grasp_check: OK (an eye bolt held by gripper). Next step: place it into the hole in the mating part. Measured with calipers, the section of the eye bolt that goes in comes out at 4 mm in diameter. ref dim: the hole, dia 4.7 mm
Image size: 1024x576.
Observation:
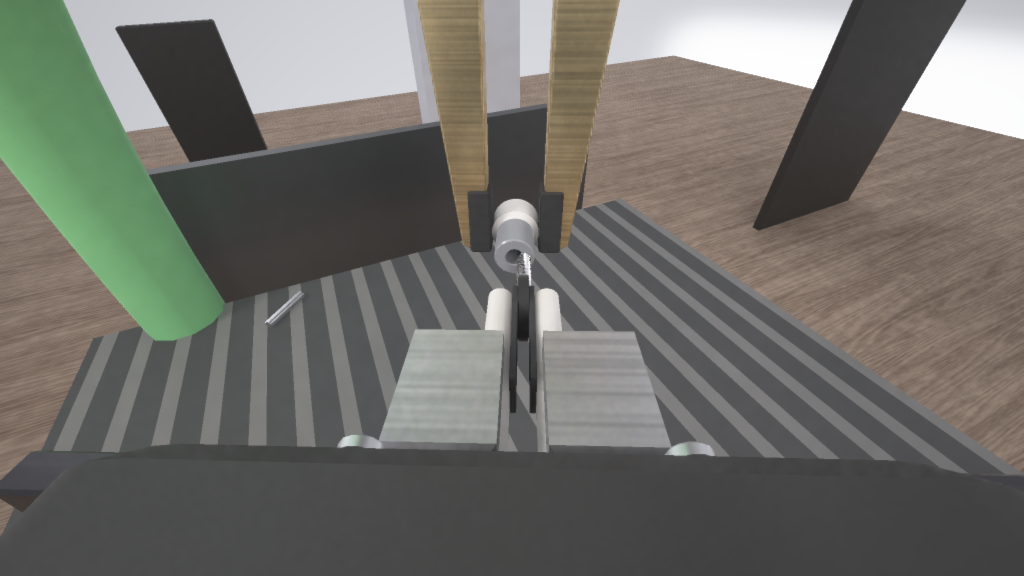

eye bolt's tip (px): [523, 259]
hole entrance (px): [514, 257]
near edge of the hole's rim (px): [514, 250]
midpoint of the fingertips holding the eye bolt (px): [523, 301]
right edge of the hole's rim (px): [522, 257]
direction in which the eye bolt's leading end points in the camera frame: [0.04, -0.59, 0.81]
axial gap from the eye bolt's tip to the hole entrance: 0.8 mm
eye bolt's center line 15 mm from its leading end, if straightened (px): [523, 292]
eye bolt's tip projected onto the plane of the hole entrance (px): [523, 257]
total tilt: 1°
